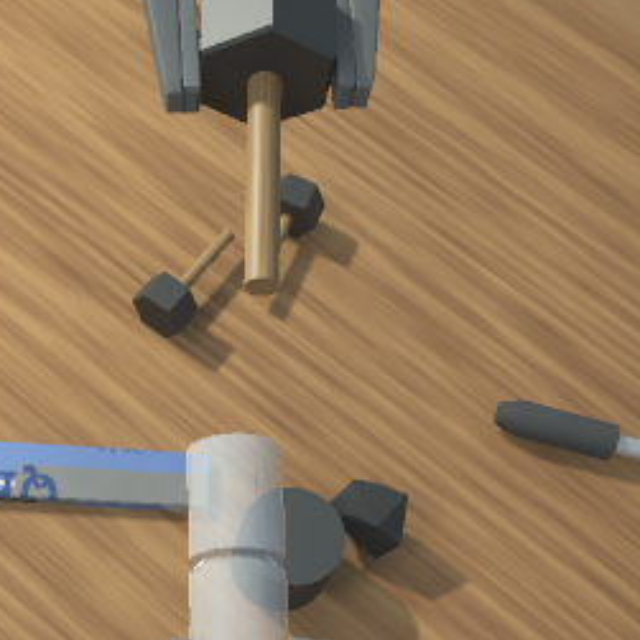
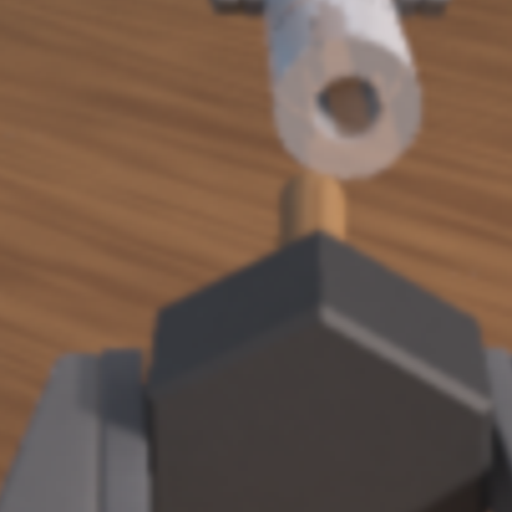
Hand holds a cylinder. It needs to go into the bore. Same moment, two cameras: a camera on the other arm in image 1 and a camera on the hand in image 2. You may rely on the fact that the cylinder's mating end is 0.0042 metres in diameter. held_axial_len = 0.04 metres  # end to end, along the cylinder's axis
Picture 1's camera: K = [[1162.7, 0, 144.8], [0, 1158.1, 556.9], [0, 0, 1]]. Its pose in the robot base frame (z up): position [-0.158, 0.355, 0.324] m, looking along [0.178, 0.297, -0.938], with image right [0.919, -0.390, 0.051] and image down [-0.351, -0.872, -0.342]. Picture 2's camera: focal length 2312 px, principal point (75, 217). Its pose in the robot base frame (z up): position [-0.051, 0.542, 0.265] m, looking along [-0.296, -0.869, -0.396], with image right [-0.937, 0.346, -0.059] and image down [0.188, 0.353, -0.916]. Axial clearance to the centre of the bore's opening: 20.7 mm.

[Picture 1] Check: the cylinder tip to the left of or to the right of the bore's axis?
Right

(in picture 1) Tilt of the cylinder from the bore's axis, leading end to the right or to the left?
Left

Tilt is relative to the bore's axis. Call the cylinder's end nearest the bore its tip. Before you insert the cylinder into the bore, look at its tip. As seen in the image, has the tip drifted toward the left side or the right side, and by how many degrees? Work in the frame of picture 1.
The left side, 2 degrees

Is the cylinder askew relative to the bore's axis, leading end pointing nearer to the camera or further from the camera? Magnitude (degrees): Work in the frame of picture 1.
1° nearer
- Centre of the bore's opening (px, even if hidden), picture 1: (234, 451)
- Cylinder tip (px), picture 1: (261, 286)
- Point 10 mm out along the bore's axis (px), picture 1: (232, 370)
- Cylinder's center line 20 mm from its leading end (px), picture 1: (263, 143)
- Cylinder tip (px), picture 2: (311, 202)
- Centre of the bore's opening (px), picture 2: (347, 108)
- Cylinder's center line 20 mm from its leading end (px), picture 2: (312, 327)
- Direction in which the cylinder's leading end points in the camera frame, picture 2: [0.09, -0.35, 0.93]
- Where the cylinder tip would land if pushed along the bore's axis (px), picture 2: (297, 107)
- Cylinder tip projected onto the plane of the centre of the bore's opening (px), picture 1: (266, 451)

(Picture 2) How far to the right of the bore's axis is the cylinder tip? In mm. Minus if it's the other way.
-3.6
